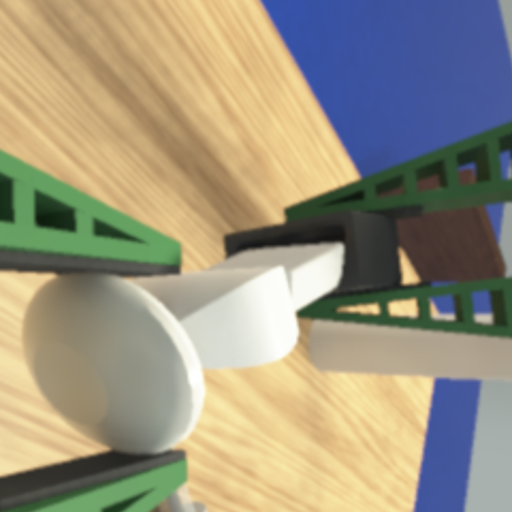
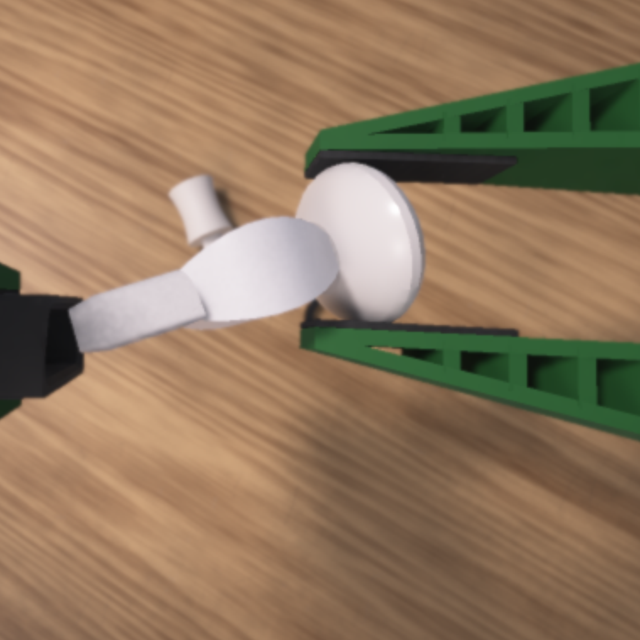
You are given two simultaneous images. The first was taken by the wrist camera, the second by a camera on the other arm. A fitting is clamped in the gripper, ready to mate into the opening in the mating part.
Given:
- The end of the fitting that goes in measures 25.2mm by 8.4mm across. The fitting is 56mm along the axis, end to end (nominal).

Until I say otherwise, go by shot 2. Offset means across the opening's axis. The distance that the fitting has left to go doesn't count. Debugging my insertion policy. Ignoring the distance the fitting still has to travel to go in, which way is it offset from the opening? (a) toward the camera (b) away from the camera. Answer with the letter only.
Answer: a
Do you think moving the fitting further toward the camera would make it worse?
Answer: Yes
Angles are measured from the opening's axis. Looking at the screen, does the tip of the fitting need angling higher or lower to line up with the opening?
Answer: Higher
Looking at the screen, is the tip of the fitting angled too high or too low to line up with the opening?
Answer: Too low
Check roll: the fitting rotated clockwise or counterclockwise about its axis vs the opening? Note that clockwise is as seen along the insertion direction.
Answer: Clockwise
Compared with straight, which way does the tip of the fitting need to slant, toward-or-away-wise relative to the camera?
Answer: Away from the camera
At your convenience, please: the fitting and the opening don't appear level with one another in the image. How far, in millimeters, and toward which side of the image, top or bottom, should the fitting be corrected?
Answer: Toward the bottom, 1 mm
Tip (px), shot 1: (304, 262)
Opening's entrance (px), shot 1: (288, 259)
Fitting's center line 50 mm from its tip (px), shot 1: (105, 365)
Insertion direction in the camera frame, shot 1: [0.47, -0.08, 0.88]
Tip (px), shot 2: (78, 333)
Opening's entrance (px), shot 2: (66, 339)
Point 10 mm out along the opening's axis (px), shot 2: (122, 339)
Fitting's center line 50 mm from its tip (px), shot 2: (351, 248)
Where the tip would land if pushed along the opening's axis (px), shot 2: (58, 333)
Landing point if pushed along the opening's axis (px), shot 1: (313, 262)
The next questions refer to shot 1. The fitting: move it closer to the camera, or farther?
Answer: Farther
